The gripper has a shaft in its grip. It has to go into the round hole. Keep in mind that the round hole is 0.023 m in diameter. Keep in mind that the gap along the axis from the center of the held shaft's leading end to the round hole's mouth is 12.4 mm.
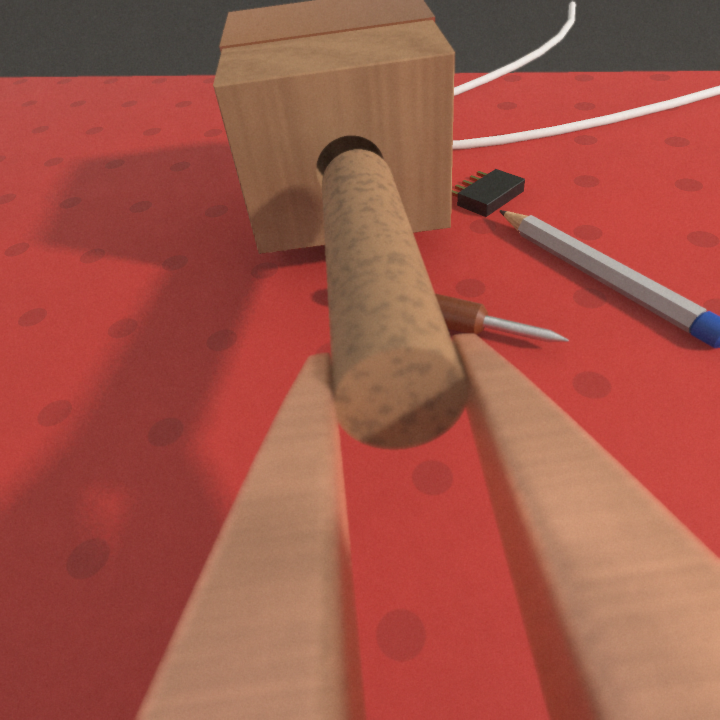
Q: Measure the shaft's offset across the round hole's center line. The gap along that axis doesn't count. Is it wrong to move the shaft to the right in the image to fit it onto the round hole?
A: Yes
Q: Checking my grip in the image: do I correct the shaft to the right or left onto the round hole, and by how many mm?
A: Left, 1.3 mm
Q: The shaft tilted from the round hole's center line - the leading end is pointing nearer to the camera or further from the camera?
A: further
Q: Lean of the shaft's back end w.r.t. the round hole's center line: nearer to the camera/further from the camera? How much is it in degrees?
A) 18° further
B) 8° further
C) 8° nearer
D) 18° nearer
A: C
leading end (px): [357, 186]
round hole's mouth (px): [350, 169]
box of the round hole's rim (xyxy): [316, 135, 384, 200]
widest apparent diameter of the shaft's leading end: 72 px
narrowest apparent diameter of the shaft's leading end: 70 px
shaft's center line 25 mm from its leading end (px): [364, 217]
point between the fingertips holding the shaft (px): [391, 353]
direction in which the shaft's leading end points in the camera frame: [-0.07, -0.60, 0.80]
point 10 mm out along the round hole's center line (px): [353, 184]
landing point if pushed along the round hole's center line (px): [354, 168]
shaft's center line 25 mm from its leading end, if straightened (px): [365, 228]
